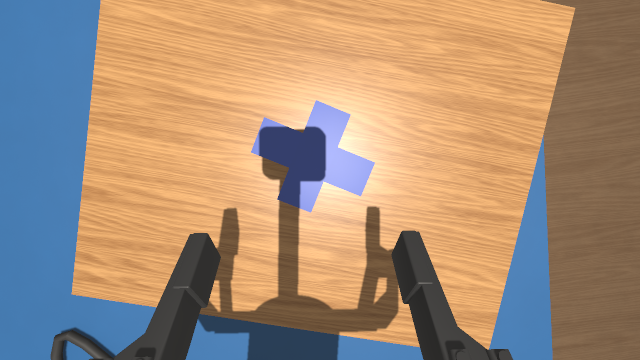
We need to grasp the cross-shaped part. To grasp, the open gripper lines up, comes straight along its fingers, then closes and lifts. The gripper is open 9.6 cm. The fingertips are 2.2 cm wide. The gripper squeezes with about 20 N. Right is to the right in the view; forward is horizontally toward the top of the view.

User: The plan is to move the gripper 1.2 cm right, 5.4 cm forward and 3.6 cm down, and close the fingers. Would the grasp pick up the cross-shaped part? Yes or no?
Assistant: No

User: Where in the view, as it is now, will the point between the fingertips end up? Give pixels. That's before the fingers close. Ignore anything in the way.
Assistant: (325, 145)

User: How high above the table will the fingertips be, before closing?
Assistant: 2.2 cm

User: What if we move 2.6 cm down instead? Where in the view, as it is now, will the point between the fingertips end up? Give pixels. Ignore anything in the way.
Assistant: (307, 230)
